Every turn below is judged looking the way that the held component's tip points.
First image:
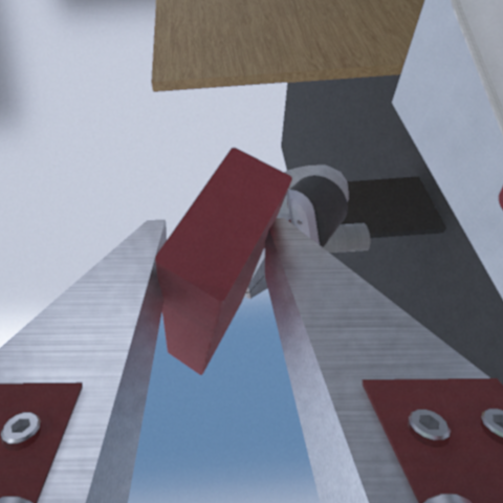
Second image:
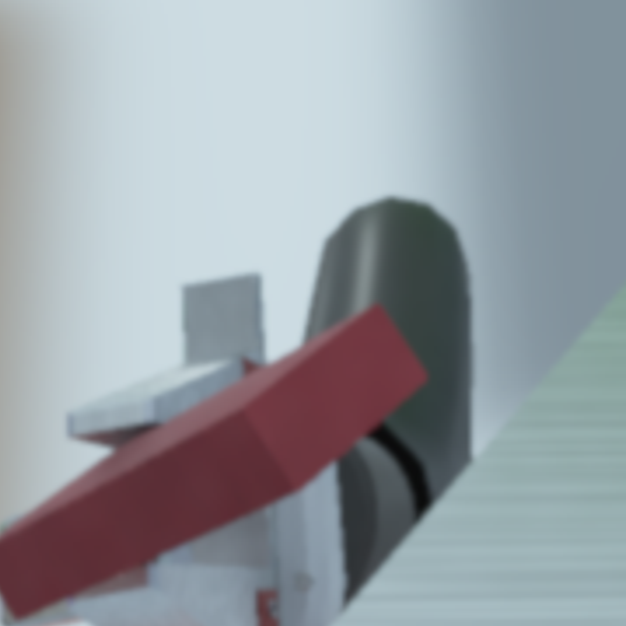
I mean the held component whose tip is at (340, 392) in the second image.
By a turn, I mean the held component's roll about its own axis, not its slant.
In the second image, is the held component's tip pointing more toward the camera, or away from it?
toward

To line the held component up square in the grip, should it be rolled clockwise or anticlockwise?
anticlockwise

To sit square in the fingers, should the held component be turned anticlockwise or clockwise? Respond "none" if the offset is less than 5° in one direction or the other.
anticlockwise
